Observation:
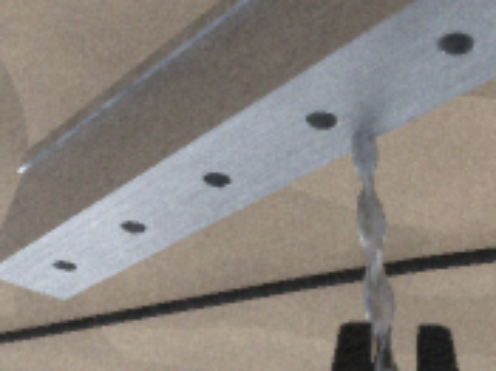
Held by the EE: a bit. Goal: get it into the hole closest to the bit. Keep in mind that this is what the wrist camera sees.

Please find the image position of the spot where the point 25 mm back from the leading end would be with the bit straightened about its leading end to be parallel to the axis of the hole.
(357, 324)

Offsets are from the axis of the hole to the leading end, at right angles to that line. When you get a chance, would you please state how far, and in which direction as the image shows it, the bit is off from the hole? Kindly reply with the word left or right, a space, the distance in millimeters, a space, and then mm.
right 6.2 mm

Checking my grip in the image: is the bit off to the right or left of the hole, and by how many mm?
Right, 6.2 mm

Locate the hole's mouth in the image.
(321, 121)

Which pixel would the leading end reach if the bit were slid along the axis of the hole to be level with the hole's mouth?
(363, 134)

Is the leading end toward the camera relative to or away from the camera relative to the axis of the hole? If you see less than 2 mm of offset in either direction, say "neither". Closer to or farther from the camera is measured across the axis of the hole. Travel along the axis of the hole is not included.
away

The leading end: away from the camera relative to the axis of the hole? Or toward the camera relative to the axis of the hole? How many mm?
away, 2.9 mm

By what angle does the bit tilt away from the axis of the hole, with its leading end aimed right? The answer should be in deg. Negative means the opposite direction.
-7

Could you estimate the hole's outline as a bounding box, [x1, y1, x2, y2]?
[305, 112, 337, 129]

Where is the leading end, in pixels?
(363, 136)

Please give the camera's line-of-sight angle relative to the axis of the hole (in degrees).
59°

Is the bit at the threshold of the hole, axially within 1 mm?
yes
